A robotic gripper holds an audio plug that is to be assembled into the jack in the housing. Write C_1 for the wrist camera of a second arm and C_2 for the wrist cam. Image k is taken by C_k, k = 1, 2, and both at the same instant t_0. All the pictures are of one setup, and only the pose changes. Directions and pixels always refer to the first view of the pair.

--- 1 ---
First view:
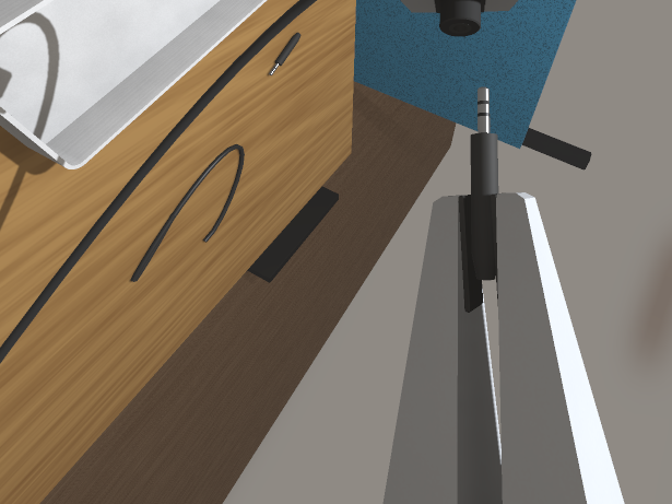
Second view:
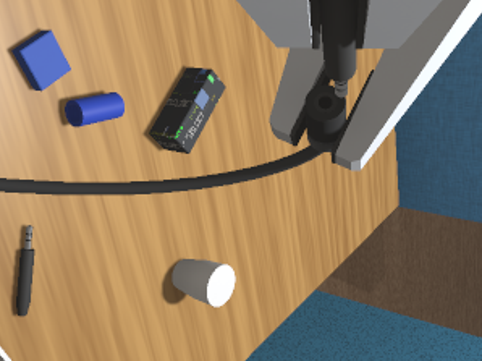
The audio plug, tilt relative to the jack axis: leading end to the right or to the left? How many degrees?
0°
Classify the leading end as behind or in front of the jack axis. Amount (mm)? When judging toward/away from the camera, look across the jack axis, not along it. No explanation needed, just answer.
Behind, 4 mm
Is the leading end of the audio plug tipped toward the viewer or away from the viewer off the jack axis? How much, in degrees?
Toward, 4°
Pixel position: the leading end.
(483, 87)

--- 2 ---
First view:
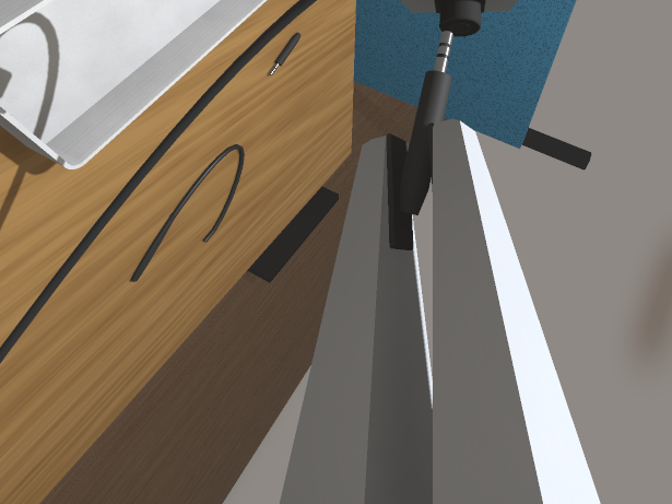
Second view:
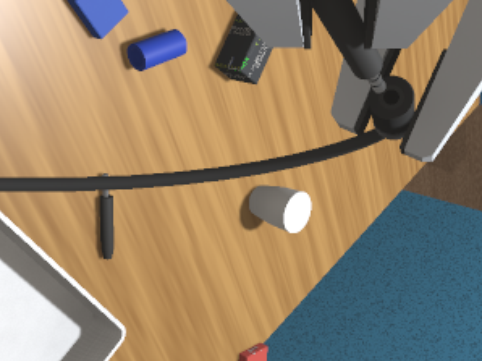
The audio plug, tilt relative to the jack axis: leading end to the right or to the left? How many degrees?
Right, 11°
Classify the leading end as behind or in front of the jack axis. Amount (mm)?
In front, 1 mm
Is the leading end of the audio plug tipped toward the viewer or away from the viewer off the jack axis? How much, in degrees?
Away, 1°
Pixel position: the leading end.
(448, 32)

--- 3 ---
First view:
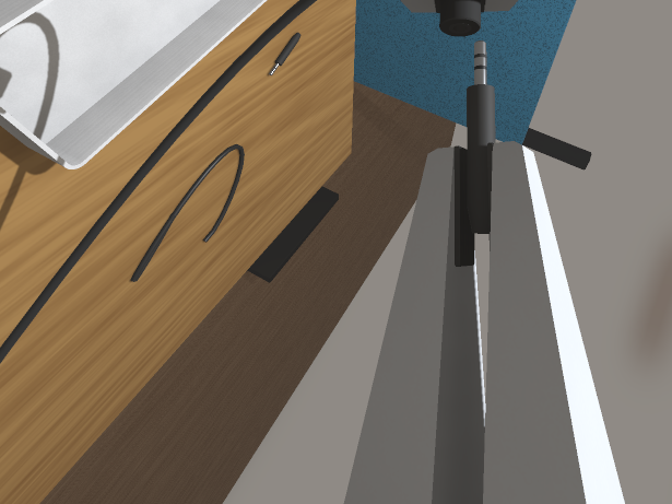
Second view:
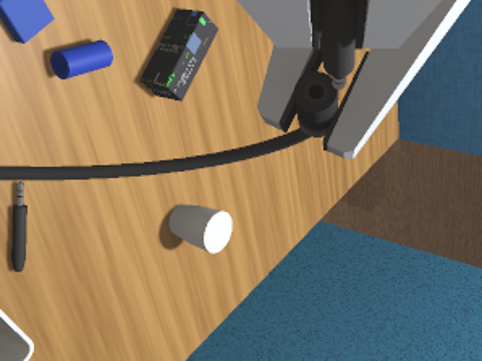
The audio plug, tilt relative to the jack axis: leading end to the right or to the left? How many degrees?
Right, 1°
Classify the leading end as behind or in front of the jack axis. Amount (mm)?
In front, 2 mm
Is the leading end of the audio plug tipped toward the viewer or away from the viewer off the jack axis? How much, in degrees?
Toward, 1°
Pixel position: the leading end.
(480, 42)

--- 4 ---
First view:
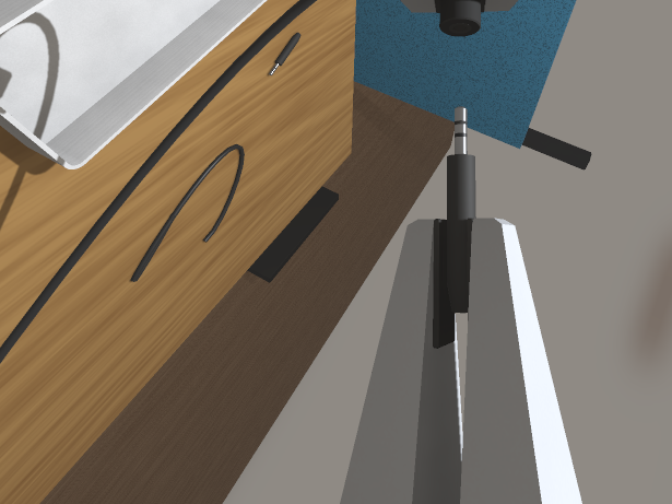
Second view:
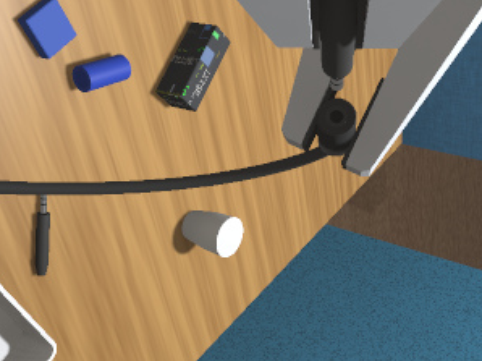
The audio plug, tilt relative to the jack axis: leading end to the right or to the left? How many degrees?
0°
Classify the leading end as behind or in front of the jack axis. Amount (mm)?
0 mm
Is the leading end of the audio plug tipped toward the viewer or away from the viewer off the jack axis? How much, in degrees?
0°
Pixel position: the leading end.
(460, 107)
